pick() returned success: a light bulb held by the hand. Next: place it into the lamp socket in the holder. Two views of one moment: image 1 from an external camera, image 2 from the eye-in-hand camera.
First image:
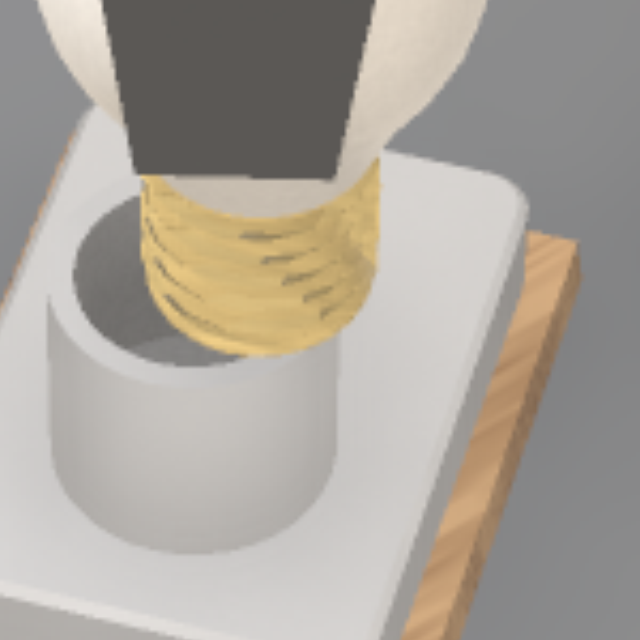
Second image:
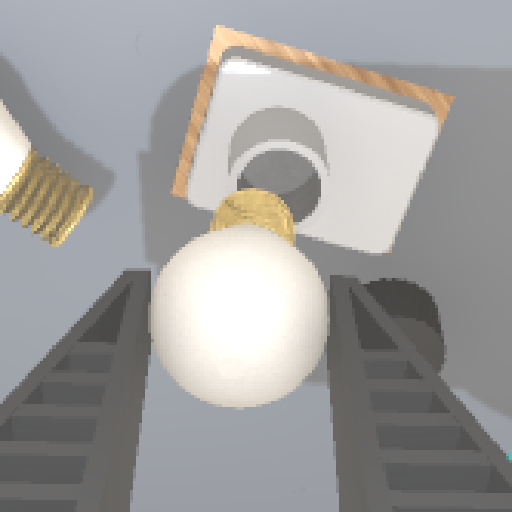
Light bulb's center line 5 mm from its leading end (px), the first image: (260, 225)
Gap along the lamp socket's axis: 7 mm
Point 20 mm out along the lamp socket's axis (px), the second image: (281, 233)
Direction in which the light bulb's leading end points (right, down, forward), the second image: [0.06, -0.56, 0.83]
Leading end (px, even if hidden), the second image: (253, 225)

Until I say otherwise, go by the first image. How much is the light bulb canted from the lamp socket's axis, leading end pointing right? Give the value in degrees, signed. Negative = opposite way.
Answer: 0
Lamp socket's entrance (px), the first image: (193, 274)
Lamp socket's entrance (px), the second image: (279, 189)

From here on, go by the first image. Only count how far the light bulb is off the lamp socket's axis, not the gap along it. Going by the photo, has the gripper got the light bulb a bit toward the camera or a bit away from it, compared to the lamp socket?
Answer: A bit toward the camera, 5 mm.

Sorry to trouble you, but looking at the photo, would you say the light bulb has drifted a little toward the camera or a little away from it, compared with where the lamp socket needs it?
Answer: toward
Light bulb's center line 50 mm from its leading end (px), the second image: (232, 362)
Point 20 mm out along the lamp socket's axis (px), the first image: (192, 89)

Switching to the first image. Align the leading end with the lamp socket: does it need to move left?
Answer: Yes
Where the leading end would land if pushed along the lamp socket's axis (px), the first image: (259, 330)
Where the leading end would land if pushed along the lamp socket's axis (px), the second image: (253, 210)
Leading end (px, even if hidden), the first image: (259, 268)
